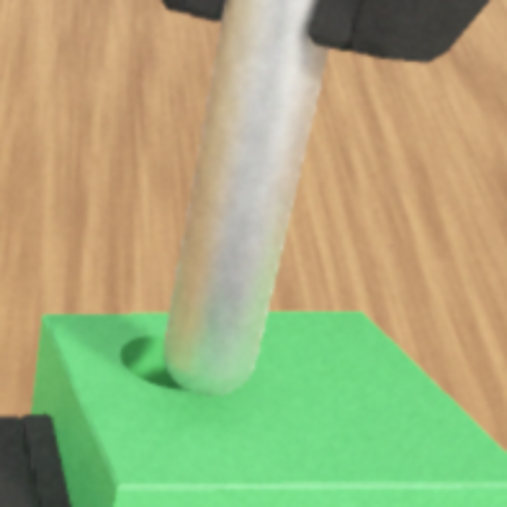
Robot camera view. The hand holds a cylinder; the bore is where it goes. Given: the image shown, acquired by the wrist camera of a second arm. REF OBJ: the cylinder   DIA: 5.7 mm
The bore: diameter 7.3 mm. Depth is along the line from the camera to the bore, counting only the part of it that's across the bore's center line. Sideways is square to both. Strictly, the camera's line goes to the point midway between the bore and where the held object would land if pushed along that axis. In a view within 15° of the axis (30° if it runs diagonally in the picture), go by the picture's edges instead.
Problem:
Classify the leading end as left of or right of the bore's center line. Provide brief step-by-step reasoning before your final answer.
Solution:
Leading end at (201, 387), bore at (173, 361)
Gap along the axis ≈ 0.6 mm
Pushed straight in, it lands at (200, 395)
Its miss has a component of 32.7 px right
Scale that way ≈ 15.69 px/mm
Offset = 32.7 / 15.69 = 2.1 mm
Answer: right
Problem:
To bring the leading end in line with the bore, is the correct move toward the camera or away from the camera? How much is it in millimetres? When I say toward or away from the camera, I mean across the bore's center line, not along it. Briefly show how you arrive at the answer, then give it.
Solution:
Leading end at (201, 387), bore at (173, 361)
Gap along the axis ≈ 0.6 mm
Pushed straight in, it lands at (200, 395)
Its miss has a component of 27.4 px toward the camera
Scale that way ≈ 7.5 px/mm
Offset = 27.4 / 7.5 = 3.7 mm
Answer: away, 3.7 mm
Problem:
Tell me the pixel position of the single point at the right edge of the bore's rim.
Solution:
(228, 372)
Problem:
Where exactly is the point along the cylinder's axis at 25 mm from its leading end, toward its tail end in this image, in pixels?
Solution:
(279, 10)
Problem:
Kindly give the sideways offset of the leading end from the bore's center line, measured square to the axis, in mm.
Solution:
4.2 mm
